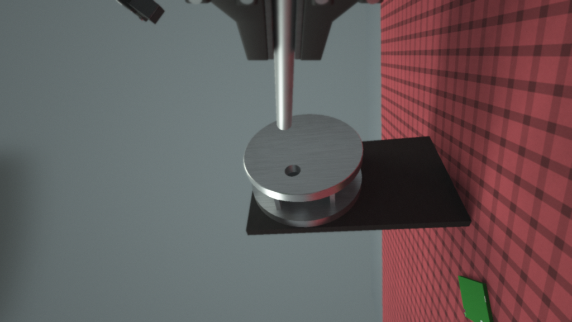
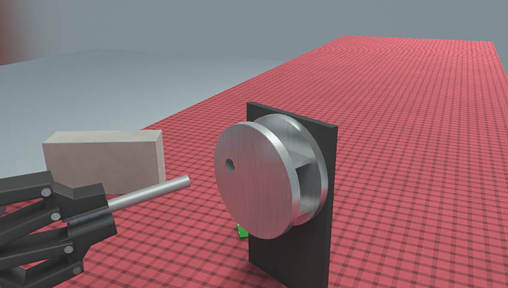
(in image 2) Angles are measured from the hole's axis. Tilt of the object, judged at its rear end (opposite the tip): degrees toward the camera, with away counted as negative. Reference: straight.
-20°
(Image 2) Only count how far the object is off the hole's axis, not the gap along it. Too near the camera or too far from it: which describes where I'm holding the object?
Too near the camera.
